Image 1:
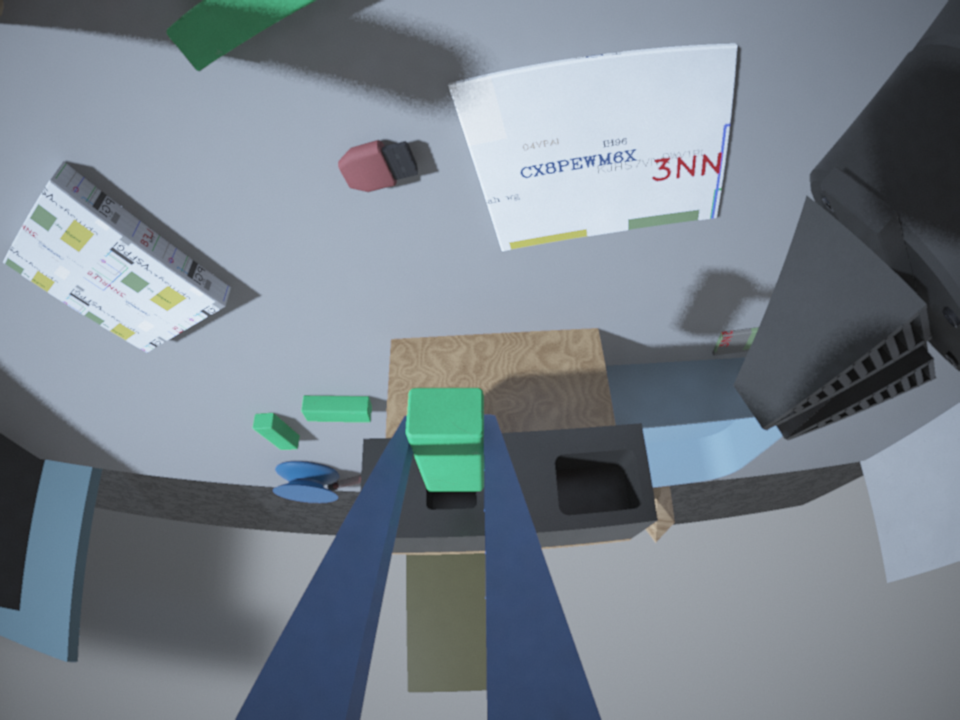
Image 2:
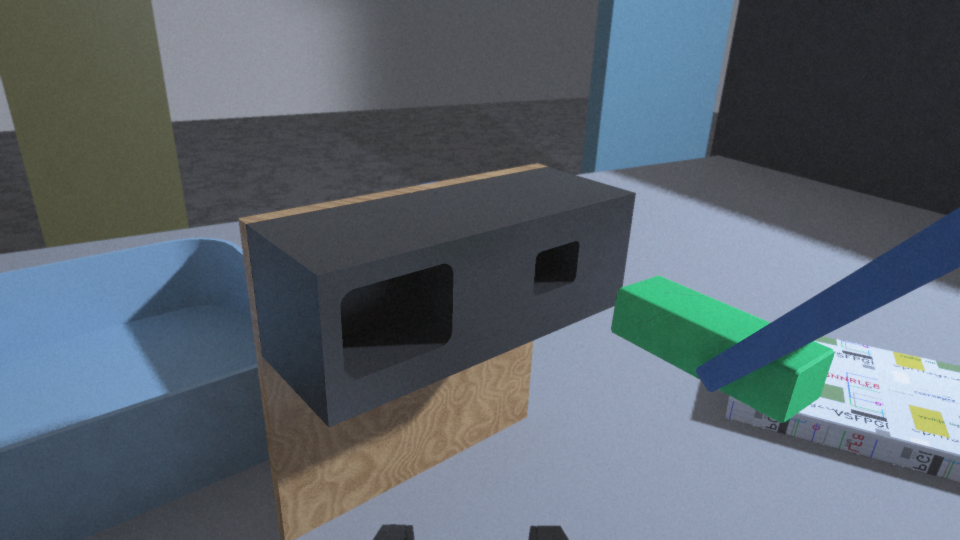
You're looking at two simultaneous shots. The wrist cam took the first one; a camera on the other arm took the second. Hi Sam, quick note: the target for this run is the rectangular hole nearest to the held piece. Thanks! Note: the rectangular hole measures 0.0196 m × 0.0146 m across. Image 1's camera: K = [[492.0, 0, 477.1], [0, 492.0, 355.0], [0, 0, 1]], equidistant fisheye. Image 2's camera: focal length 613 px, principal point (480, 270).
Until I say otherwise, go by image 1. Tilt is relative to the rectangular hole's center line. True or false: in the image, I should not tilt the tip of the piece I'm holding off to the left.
True

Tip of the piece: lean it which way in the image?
Right

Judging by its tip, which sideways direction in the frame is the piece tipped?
Left

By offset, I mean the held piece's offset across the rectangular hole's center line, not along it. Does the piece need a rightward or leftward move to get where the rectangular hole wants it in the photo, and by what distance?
Leftward, 3.5 mm

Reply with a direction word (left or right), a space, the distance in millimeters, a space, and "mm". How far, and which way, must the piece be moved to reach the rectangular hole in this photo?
left 3.5 mm

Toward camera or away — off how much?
3.5 mm toward the camera.

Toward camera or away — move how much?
3.5 mm away from the camera.

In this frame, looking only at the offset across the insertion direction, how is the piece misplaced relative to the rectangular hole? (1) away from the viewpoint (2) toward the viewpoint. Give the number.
2

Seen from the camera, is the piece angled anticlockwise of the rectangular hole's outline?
No

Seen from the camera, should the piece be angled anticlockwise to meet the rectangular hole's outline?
Yes
